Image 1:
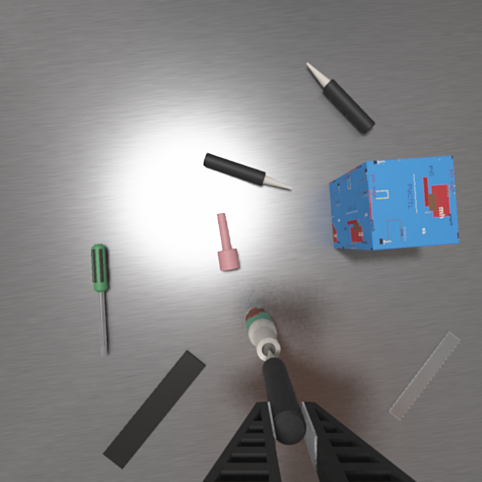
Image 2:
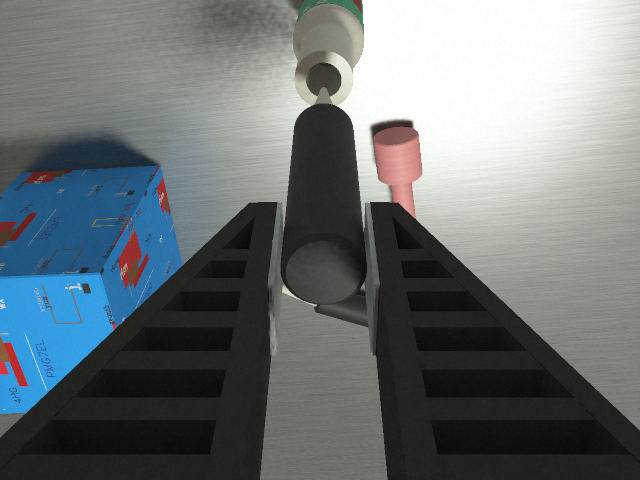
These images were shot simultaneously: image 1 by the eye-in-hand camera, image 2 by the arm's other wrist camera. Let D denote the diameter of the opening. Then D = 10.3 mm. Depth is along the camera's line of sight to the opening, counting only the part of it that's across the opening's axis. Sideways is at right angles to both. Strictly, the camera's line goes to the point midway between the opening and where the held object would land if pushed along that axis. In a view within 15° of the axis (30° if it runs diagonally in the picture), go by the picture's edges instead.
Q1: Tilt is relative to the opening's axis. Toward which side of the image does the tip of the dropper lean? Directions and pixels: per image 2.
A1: Left
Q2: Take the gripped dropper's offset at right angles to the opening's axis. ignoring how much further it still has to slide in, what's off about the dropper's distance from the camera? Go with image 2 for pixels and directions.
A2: it's too far
